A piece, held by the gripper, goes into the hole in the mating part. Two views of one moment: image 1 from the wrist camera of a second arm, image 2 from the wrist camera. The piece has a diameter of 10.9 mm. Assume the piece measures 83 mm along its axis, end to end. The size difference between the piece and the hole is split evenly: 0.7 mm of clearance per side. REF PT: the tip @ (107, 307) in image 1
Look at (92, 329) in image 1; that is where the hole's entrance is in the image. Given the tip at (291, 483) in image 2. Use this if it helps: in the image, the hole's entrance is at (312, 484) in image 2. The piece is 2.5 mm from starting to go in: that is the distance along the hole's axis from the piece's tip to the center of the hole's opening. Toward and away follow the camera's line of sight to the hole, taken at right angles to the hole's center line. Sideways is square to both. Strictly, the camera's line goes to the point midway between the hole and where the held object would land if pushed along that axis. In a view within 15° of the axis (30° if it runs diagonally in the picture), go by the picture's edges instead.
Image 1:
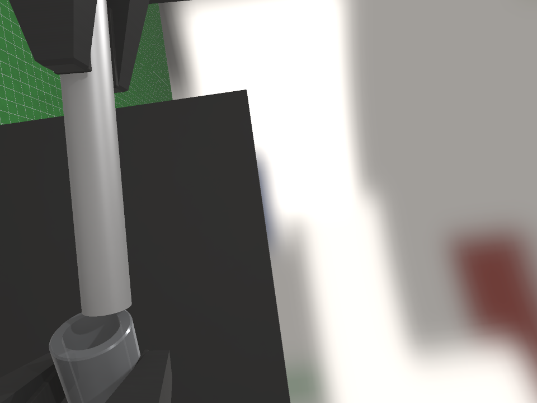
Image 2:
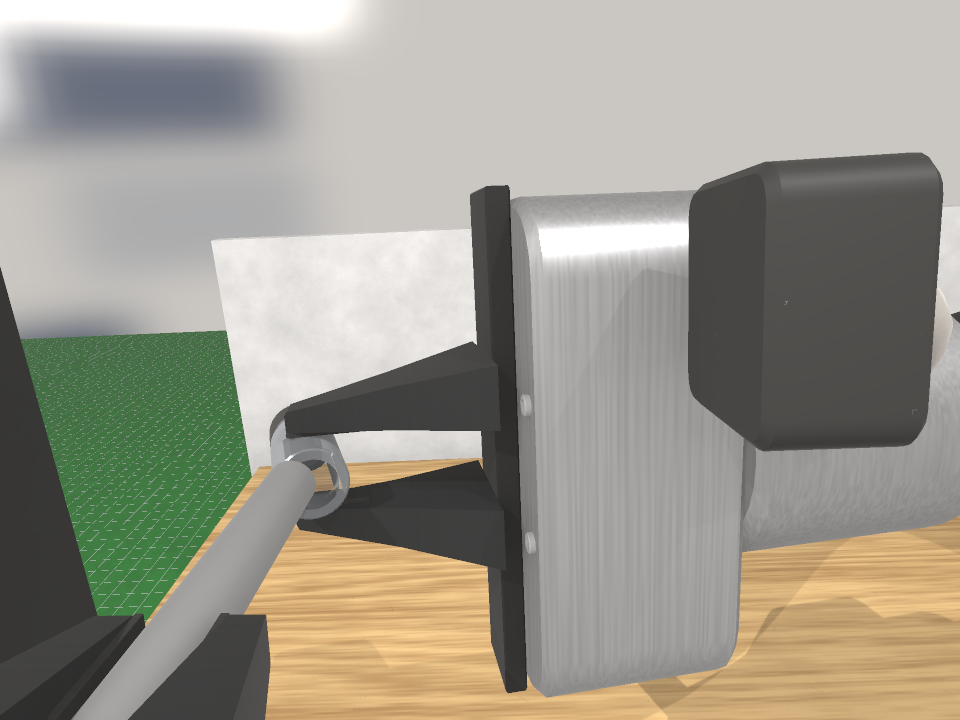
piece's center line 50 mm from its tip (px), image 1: (89, 97)
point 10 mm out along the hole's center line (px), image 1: (81, 294)
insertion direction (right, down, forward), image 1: [0.04, 0.93, 0.38]
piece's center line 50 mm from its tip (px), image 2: (197, 621)
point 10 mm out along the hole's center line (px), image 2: (316, 501)
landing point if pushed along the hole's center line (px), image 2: (291, 479)
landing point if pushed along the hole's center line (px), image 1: (109, 316)
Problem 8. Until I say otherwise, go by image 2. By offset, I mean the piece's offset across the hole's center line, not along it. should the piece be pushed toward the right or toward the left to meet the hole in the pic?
toward the right
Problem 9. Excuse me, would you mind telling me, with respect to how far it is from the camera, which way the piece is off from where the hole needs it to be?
Too near the camera
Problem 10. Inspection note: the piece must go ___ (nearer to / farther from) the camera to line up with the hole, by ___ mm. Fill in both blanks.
Farther from, 2.5 mm
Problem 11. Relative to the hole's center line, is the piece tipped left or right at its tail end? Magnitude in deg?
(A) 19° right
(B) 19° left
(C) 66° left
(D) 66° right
B
